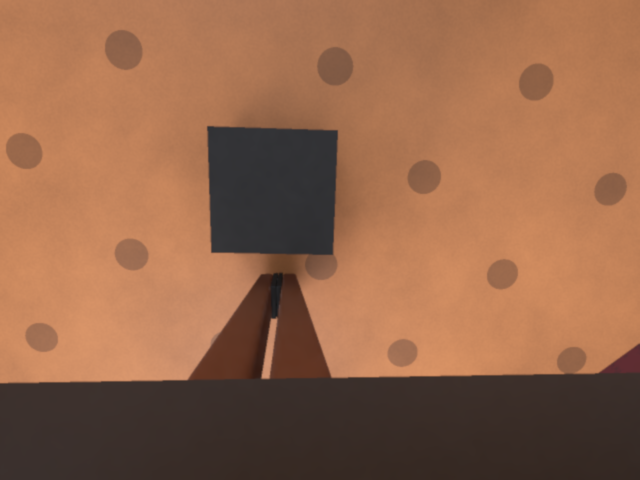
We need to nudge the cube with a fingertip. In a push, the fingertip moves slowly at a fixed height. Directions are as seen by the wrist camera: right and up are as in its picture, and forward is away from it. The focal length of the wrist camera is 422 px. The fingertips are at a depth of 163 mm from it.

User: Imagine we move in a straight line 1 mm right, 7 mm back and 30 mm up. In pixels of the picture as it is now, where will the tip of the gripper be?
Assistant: (279, 210)

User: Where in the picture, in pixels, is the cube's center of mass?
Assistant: (276, 186)

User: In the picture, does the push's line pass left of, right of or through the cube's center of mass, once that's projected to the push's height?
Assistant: Through it

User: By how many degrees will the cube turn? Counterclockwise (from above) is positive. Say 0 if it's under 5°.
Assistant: 0
